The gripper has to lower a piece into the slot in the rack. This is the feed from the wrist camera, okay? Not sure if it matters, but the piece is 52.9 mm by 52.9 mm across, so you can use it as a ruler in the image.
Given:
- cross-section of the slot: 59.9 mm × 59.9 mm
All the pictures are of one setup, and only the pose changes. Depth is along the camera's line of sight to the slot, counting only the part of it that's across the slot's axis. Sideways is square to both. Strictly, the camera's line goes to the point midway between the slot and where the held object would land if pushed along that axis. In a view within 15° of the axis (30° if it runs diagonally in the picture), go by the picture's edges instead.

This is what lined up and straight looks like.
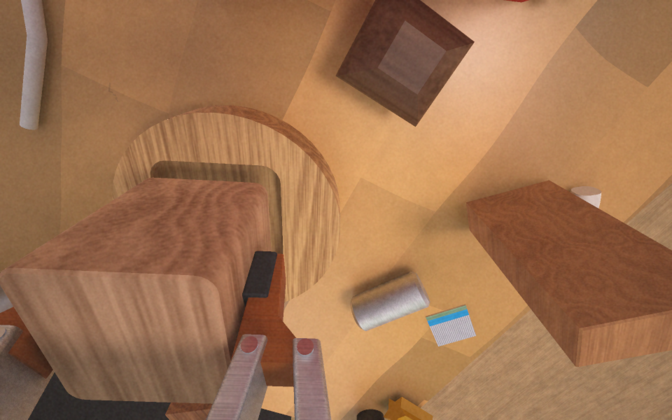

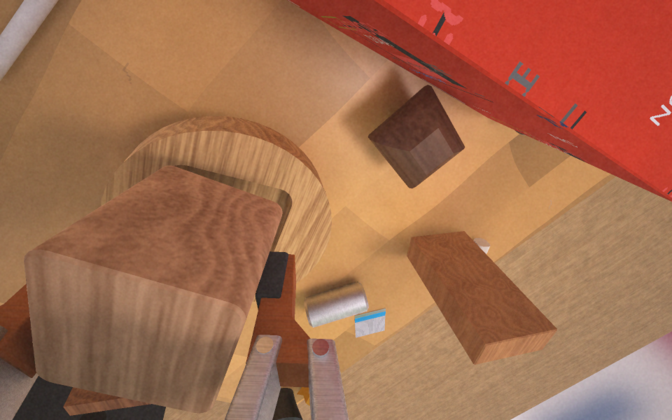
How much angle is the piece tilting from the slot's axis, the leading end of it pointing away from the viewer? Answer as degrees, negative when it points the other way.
2
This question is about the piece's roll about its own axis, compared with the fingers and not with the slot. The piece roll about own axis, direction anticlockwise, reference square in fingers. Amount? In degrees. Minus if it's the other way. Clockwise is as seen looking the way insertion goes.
-19
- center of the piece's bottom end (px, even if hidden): (214, 232)
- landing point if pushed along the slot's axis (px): (217, 216)
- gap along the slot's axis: 13 mm

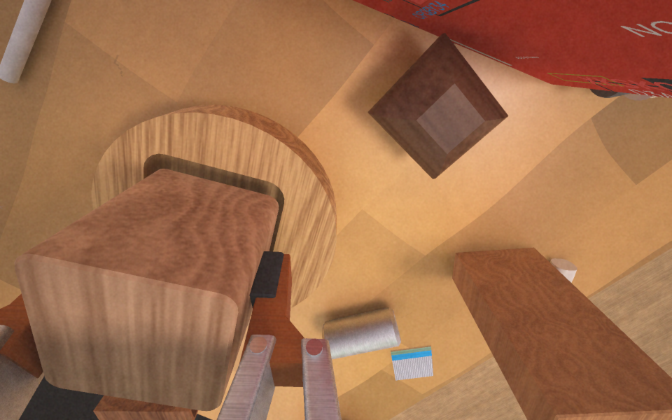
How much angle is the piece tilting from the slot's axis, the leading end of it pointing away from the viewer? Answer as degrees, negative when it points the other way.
0
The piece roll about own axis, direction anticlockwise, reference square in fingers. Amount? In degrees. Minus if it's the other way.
-13
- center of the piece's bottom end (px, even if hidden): (214, 232)
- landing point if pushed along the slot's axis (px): (214, 231)
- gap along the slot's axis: 1 mm

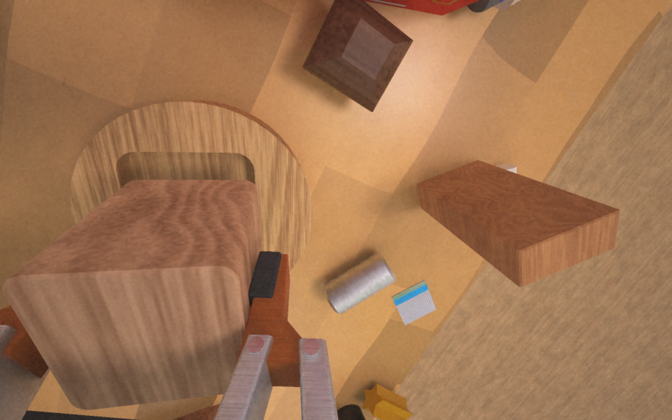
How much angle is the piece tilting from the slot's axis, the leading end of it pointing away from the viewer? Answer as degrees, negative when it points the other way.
-6
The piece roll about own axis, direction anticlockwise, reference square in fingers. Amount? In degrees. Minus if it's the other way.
0
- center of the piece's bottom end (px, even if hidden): (201, 232)
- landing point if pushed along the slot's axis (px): (207, 219)
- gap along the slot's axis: 15 mm

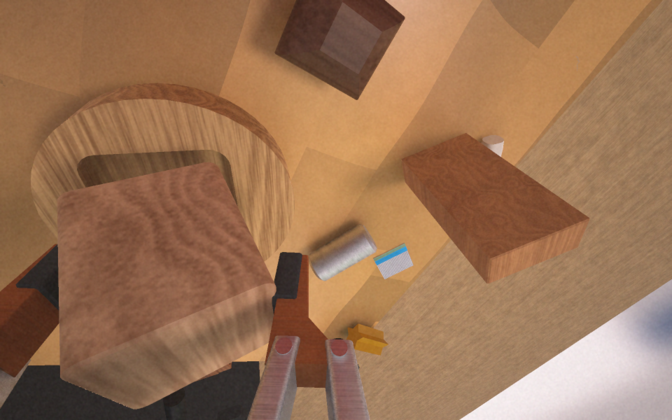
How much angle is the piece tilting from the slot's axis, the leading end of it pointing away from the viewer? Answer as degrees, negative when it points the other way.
-3
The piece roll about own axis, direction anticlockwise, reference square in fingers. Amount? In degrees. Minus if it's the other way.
-7
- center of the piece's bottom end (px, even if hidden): (163, 219)
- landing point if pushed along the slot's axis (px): (169, 199)
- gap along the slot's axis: 15 mm

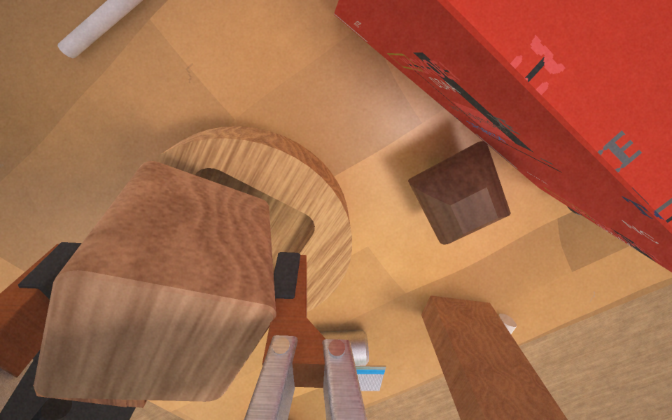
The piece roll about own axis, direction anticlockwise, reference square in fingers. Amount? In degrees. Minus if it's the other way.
-28
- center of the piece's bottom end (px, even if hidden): (194, 228)
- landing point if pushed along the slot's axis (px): (199, 221)
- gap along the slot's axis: 6 mm

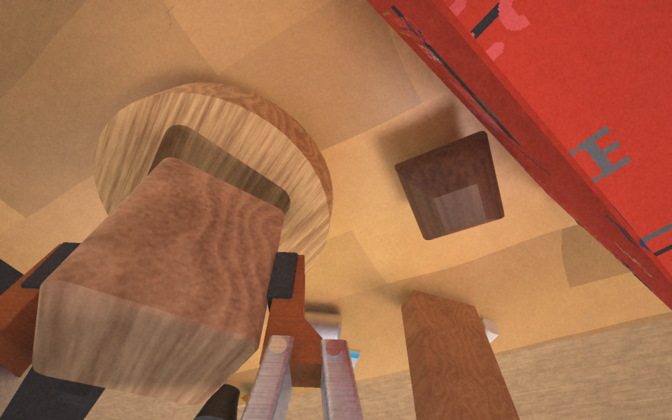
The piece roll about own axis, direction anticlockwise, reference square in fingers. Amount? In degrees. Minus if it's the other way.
-31
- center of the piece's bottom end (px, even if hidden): (209, 225)
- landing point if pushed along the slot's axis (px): (218, 214)
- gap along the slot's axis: 9 mm

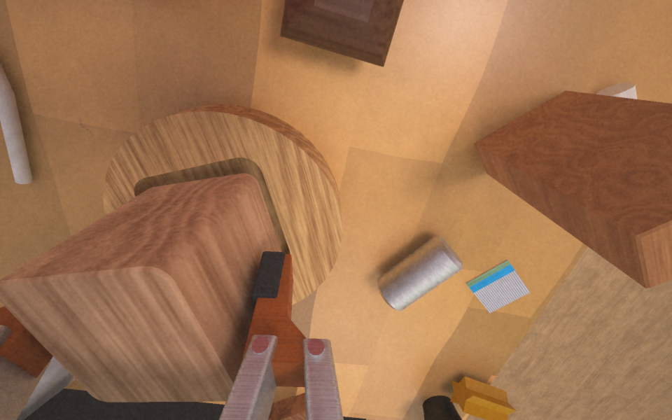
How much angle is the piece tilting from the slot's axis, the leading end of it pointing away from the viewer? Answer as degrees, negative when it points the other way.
-5
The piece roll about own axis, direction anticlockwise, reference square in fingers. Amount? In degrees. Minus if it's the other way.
14
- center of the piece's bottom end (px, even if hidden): (220, 232)
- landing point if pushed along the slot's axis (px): (223, 226)
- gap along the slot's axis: 5 mm
